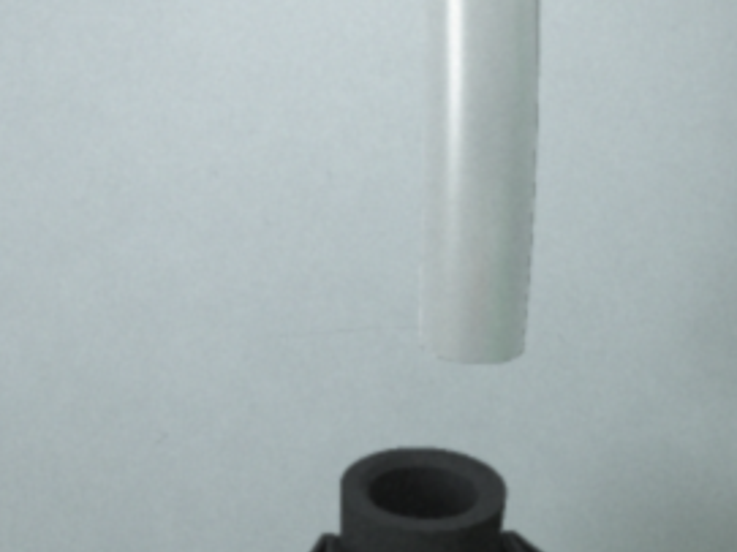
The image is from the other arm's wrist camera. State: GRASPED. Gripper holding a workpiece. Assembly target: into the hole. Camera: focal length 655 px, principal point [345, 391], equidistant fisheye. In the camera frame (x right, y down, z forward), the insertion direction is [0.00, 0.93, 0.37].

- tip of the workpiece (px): [471, 348]
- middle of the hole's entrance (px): [423, 484]
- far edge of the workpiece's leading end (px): [470, 335]
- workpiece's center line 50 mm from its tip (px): [480, 125]
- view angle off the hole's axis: 60 degrees
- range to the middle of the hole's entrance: 14.7 cm
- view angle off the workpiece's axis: 72 degrees
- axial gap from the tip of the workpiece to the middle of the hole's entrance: 2.73 cm
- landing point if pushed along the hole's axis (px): [463, 455]
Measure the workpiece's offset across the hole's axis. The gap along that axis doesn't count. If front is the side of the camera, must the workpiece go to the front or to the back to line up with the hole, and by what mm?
To the front, 15.5 mm.
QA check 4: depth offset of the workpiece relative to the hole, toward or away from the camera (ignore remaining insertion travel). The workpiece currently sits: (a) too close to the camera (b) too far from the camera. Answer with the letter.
b
